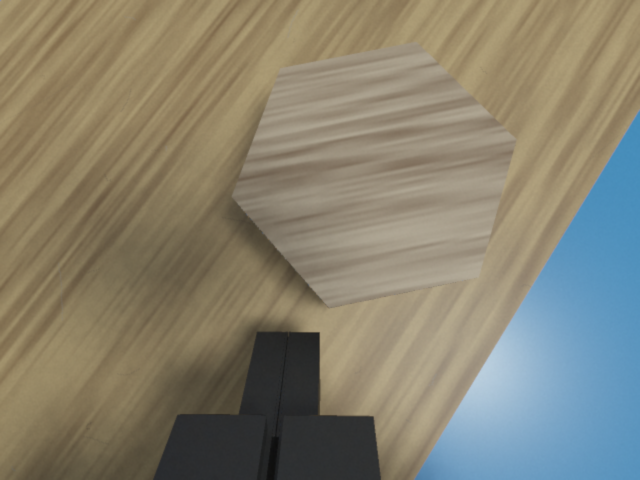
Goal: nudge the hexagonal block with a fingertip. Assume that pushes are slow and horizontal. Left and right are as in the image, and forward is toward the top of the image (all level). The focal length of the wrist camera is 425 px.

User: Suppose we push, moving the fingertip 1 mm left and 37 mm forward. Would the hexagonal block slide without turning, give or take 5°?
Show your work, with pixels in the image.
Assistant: The push goes from [290, 364] to [286, 231].
In the image, it goes mostly up.
The center of mass is at [370, 182].
The push's line passes left of the center of mass.
Pushing up, left of the center of mass, turns it clockwise.
Answer: No

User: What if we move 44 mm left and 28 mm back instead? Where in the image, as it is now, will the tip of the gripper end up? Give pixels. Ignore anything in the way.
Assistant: [125, 472]

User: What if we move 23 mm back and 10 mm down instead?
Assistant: [292, 442]
